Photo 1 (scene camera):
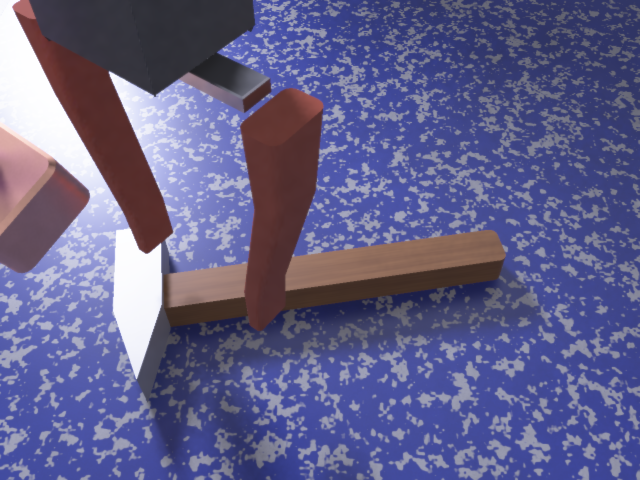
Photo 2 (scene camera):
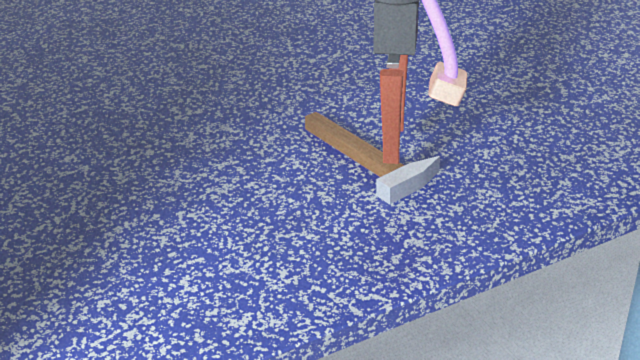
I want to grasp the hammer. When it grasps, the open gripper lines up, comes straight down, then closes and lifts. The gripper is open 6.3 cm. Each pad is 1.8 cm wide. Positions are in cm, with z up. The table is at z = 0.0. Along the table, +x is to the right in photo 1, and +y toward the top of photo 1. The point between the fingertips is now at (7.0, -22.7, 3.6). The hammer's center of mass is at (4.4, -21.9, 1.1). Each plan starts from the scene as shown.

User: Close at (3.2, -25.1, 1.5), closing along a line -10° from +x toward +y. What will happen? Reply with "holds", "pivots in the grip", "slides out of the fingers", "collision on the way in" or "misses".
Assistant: holds

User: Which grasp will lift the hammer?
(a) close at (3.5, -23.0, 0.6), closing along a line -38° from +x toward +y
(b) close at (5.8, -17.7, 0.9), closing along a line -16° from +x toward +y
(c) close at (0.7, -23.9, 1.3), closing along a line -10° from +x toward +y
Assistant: (a)

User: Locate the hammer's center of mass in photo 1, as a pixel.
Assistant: (165, 293)

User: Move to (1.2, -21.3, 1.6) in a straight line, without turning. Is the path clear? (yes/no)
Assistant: no

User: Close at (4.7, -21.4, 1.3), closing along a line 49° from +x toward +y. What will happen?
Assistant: A finger hits the hammer on the way in.

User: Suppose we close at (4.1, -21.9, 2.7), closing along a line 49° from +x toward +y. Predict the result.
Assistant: The fingers miss it, and close on air.

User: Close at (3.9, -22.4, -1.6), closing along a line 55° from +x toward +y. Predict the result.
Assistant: A finger hits the table on the way in.

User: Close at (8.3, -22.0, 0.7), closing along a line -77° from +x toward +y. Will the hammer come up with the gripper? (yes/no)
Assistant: yes

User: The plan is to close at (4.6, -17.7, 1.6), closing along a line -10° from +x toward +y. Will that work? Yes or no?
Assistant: No

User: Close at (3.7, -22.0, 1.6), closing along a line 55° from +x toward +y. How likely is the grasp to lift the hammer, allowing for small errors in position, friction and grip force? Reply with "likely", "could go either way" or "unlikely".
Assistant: likely
